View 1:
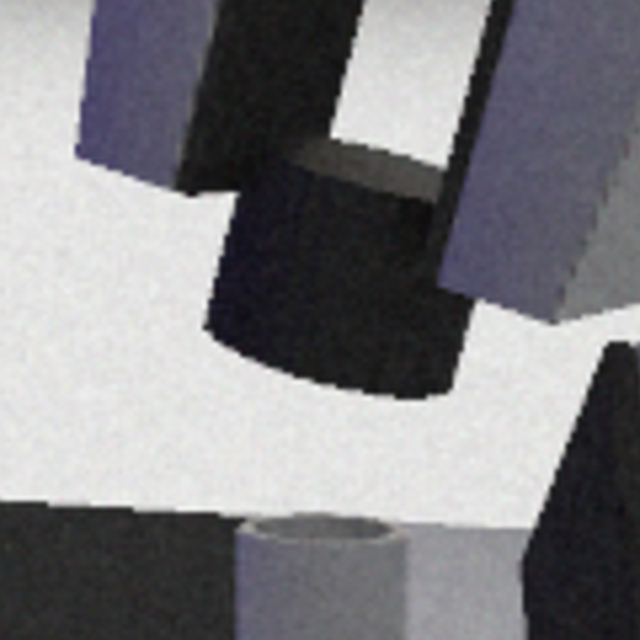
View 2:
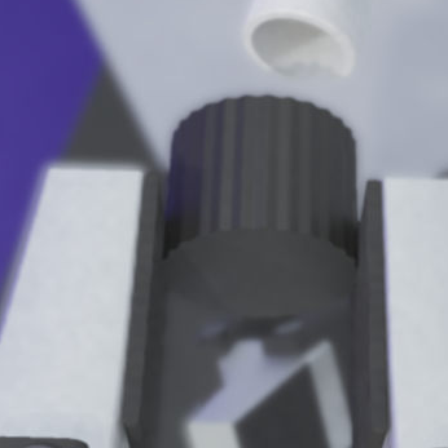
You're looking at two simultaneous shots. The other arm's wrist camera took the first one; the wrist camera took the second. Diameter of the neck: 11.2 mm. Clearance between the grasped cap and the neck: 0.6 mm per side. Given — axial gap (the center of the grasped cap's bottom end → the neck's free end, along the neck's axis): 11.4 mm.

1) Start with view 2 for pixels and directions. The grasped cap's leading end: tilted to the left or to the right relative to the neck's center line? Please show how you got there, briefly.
Leading end at [263, 147]
10 mm back along its center line: [260, 246]
If it were straight, that would be at [230, 242]
The difference has a component of 30.1 px to the right
At about 11.83 px/mm, that's 30.1 / 11.83 = 2.5 mm
Its back end leans asin(2.5 / 10) = 14° that way, so its leading end points to the left
Answer: left
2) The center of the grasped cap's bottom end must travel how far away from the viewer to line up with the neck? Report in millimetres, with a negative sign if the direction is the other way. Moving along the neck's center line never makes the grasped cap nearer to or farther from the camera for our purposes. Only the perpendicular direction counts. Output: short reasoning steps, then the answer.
View 2: leading end at [263, 147], neck at [298, 50]
View 1: leading end at [327, 355], neck at [323, 527]
Let g be the gap along the axis, d the offset away from view 2's camera, and s the offset to the right in view 2
s ≈ 0.0 mm
In view 2 it looks 9.1 mm out along the axis: 0.81 g + 0.59 d = 9.1
In view 1 it looks 11.2 mm out along the axis: 0.98 g - 0.15 d - 0.11 s = 11.2
Solving: g = 11.4 mm, d = -0.2 mm
Answer: 0.2
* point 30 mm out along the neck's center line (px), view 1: [330, 67]
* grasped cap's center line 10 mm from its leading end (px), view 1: [366, 208]
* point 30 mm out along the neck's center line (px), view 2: [198, 333]
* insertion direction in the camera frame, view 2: [0.28, -0.81, 0.52]
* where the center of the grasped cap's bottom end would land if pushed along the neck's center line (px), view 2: [298, 49]
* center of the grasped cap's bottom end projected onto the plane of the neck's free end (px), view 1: [324, 527]
